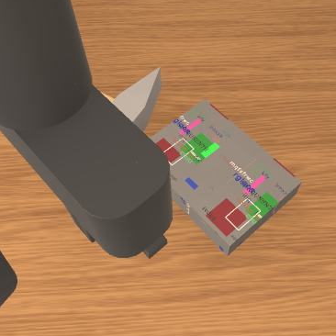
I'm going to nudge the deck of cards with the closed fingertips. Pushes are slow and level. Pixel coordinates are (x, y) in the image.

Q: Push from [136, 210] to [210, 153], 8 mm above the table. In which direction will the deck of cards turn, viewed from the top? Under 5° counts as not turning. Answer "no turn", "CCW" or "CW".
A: CW
